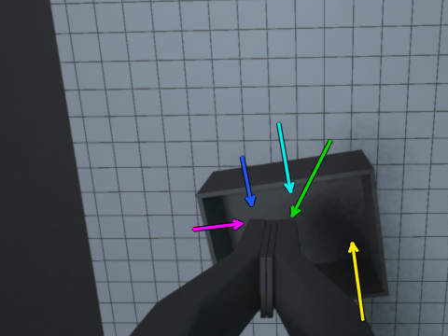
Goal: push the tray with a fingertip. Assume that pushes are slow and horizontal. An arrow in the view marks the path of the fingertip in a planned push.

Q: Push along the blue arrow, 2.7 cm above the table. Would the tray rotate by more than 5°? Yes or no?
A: Yes

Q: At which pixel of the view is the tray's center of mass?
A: (295, 225)

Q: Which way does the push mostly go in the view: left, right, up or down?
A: down

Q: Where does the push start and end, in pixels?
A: From (242, 157) to (251, 204)
